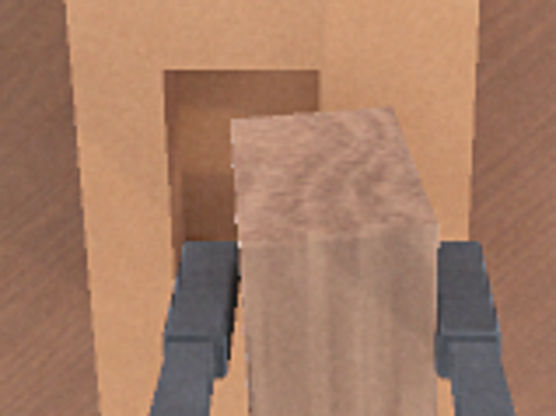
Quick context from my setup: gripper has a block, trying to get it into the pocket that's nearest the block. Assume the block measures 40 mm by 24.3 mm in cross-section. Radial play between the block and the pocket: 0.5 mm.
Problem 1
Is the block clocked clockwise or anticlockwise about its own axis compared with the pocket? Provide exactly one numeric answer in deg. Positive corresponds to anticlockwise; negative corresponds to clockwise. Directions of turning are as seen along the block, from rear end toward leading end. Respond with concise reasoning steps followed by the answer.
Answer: Across its leading end, its midline runs from (241, 233) to (389, 219)
Matched to the pocket, that would run from (241, 232) to (389, 221)
So it's rolled about 1° anticlockwise
Final answer: 1
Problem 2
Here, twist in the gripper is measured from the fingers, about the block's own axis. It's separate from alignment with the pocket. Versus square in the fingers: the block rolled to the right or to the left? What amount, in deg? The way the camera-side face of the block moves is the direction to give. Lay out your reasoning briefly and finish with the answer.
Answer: Across its leading end, its midline runs from (241, 233) to (389, 219)
Square in the fingers, that would run from (241, 232) to (389, 221)
So it's rolled about 1° to the left
Final answer: 1 deg left
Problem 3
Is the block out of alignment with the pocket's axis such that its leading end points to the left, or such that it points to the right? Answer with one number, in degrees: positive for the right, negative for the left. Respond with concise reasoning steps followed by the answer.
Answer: Leading end at (315, 226)
30 mm back along its center line: (341, 358)
If it were straight, that would be at (312, 360)
The difference has a component of 28.5 px to the right
At about 7.76 px/mm, that's 28.5 / 7.76 = 3.7 mm
Its rear end leans asin(3.7 / 30) = 7° that way, so its leading end points to the left
Final answer: -7
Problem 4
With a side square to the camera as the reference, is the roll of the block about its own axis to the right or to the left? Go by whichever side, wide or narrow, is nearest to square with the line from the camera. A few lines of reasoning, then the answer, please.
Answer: Across its leading end, its midline runs from (241, 233) to (389, 219)
Square to the camera, that would run from (242, 242) to (388, 211)
So it's rolled about 8° to the right
Final answer: right
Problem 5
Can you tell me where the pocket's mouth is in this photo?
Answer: (244, 181)
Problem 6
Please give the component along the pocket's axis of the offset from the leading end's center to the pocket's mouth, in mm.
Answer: 12.7
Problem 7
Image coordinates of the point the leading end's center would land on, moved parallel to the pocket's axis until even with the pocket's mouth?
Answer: (316, 183)
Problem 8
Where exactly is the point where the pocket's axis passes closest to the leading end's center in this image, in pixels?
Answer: (237, 224)
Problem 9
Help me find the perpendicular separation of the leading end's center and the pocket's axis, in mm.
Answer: 12.1
